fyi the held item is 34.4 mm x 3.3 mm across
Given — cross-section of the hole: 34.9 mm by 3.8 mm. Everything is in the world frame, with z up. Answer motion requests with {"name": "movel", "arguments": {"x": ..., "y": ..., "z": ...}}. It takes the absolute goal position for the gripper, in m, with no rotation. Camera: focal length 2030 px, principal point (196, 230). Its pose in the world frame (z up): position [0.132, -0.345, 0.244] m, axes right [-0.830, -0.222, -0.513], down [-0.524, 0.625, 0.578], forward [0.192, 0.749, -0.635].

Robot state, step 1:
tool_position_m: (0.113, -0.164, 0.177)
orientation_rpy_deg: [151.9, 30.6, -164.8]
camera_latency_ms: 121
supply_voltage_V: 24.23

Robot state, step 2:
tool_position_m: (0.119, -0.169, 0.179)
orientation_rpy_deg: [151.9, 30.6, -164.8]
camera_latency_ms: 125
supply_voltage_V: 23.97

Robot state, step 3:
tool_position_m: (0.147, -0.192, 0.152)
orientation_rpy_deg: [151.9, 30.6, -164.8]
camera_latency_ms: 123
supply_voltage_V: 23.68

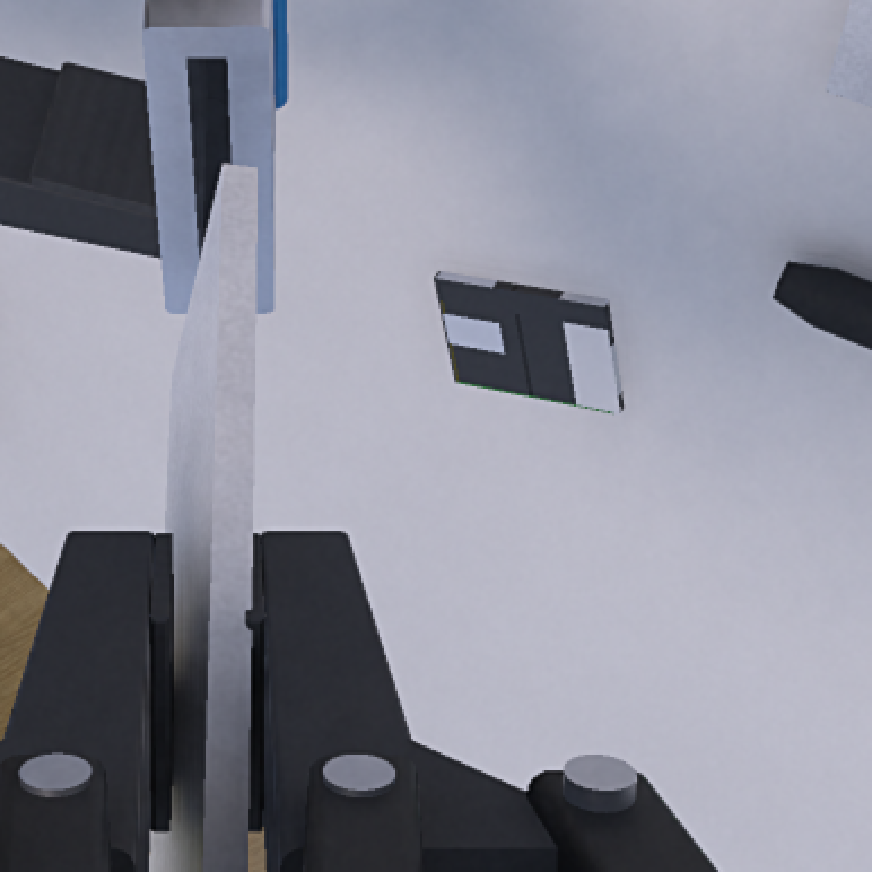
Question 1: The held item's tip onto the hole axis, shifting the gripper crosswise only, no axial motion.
{"name": "movel", "arguments": {"x": 0.148, "y": -0.196, "z": 0.153}}

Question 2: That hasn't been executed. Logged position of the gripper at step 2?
(0.119, -0.169, 0.179)

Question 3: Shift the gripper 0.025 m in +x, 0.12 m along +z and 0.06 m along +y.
{"name": "movel", "arguments": {"x": 0.172, "y": -0.132, "z": 0.272}}

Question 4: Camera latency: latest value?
123 ms
